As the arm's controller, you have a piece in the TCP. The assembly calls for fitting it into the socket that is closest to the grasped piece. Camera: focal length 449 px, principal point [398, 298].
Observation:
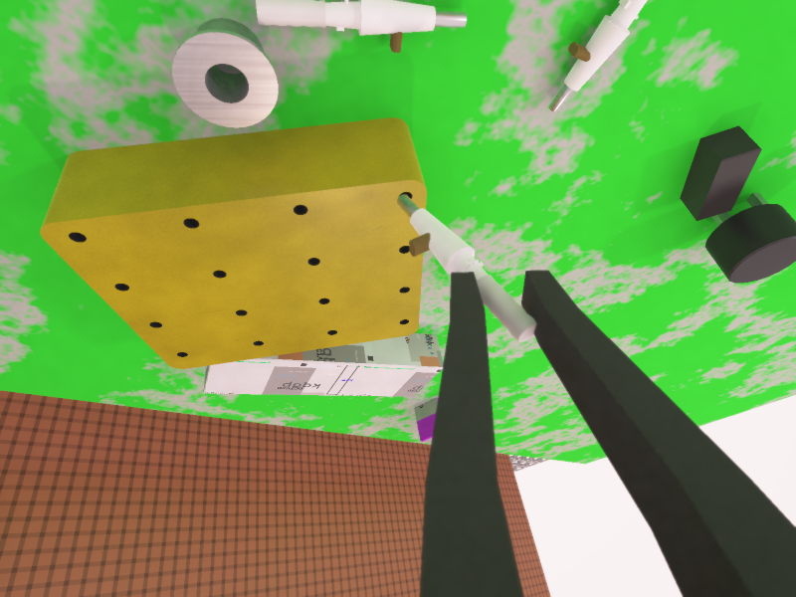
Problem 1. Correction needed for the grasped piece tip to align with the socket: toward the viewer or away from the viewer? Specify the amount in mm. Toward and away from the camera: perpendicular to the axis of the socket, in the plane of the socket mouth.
away, 7.3 mm
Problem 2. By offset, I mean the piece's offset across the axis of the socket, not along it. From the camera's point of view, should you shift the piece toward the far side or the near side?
The far side
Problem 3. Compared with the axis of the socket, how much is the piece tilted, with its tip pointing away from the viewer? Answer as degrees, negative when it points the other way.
1
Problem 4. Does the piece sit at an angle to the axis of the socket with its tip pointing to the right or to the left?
left
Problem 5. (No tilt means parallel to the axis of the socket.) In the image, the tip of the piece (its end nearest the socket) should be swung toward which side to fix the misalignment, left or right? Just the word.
right
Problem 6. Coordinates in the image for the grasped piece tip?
[402, 199]
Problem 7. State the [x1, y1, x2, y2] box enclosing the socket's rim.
[398, 191, 412, 202]
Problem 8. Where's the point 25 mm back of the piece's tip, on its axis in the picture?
[438, 238]
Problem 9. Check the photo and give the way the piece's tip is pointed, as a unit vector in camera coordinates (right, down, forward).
[-0.51, -0.66, 0.56]
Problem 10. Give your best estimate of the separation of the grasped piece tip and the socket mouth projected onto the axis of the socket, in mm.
8.4 mm
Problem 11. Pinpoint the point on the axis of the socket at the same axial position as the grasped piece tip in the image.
[409, 211]
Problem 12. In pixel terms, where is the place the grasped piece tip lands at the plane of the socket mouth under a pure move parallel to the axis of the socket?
[398, 184]
